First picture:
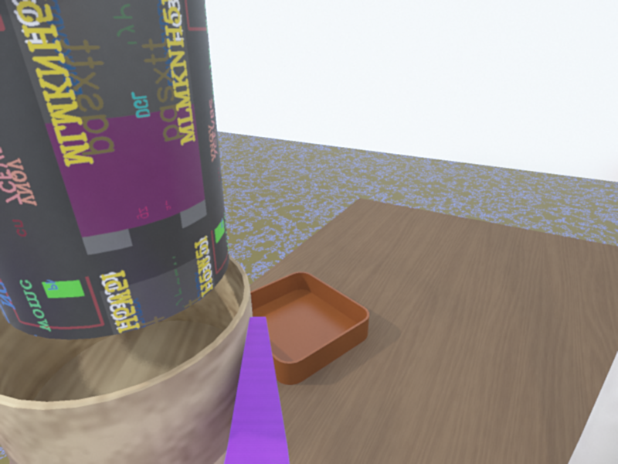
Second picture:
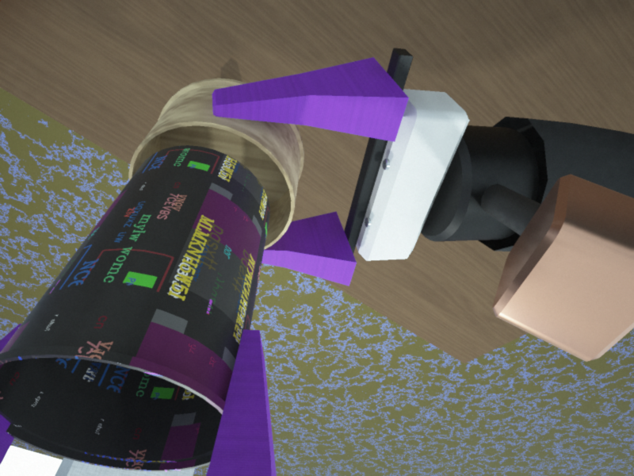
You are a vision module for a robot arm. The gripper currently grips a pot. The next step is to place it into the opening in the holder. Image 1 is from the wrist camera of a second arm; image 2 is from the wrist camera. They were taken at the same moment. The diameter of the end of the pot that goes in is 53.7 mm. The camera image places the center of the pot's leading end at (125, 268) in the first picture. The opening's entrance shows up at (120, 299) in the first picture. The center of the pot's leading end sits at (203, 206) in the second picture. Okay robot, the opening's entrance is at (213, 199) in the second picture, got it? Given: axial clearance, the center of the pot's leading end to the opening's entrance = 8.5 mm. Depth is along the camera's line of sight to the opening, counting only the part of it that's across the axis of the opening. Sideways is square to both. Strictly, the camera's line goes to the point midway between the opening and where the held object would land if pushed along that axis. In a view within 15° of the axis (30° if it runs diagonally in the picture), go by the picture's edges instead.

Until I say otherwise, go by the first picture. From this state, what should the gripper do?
It's lined up and straight, so slide it straight in.
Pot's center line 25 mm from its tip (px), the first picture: (101, 177)
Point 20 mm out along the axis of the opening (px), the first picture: (102, 232)
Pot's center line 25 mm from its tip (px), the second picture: (185, 248)
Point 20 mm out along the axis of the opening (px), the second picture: (200, 229)
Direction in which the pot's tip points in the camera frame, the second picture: [0.03, -0.66, 0.75]
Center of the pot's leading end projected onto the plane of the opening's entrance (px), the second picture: (208, 193)
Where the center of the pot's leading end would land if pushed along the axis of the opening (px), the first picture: (132, 294)
